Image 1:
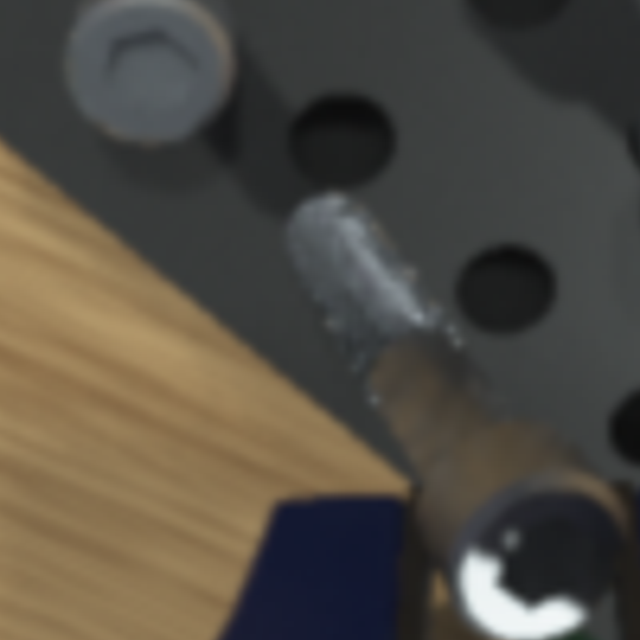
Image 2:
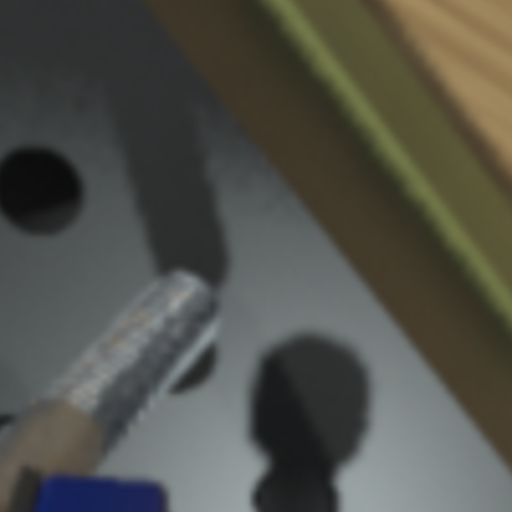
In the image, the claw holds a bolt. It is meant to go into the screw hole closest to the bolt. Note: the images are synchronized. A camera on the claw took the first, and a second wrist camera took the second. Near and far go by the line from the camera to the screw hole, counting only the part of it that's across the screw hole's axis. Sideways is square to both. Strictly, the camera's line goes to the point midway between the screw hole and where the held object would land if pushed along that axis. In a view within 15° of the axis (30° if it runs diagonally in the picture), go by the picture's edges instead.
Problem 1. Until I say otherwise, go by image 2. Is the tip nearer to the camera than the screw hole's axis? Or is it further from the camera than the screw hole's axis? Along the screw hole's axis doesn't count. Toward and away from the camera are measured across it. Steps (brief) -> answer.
Image 2: tip at (185, 308), screw hole at (171, 351)
Image 1: tip at (327, 234), screw hole at (342, 141)
Let g be the gap along the axis, d the offset away from image 2's camera, and s the offset to the right in image 2
s ≈ -0.2 mm
In image 2 it looks -3.4 mm out along the axis: 0.46 g + 0.89 d = -3.4
In image 1 it looks 6.0 mm out along the axis: 0.41 g - 0.87 d - 0.28 s = 6.0
Solving: g = 3.0 mm, d = -5.4 mm
Final answer: Nearer
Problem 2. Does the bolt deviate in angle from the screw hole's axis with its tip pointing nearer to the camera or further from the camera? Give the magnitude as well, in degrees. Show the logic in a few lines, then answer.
Tip at (185, 308)
20 mm back along its center line: (63, 435)
If it were straight, that would be at (134, 439)
The difference has a component of 26.3 px further from the camera
At about 13.76 px/mm, that's 26.3 / 13.76 = 1.9 mm
Its back end leans asin(1.9 / 20) = 5° that way, so its tip points nearer to the camera
Final answer: Nearer, 5°
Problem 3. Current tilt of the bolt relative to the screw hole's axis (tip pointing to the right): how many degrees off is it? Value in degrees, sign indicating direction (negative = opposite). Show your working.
Tip at (185, 308)
20 mm back along its center line: (63, 435)
If it were straight, that would be at (134, 439)
The difference has a component of 68.7 px to the left
At about 16.01 px/mm, that's 68.7 / 16.01 = 4.3 mm
Its back end leans asin(4.3 / 20) = 12° that way, so its tip points to the right
Final answer: 12
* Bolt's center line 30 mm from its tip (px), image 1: (477, 461)
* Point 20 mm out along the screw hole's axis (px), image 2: (120, 484)
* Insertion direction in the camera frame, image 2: [0.12, -0.38, 0.92]
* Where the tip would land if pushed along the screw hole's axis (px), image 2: (192, 292)
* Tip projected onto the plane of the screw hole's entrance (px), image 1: (326, 214)
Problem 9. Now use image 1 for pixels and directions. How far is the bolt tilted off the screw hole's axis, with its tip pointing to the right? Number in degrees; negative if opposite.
-13
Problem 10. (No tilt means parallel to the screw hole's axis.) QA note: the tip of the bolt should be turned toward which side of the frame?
Right
